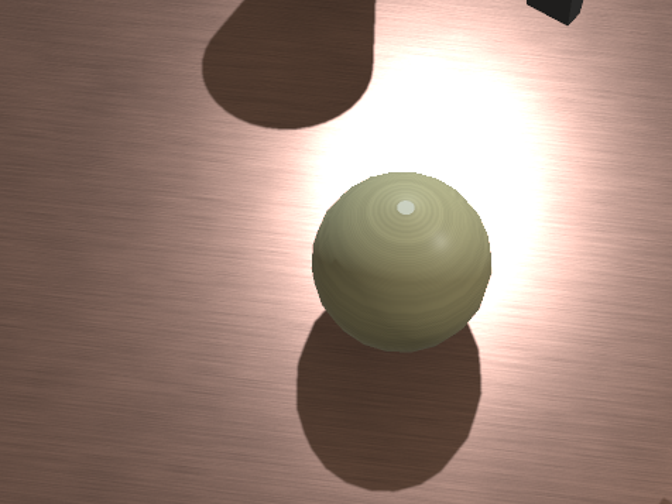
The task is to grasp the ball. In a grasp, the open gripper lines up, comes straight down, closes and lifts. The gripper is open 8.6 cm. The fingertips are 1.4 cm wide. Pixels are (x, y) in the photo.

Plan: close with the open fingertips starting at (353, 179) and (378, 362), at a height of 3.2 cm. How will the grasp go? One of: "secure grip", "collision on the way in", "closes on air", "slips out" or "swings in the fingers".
secure grip
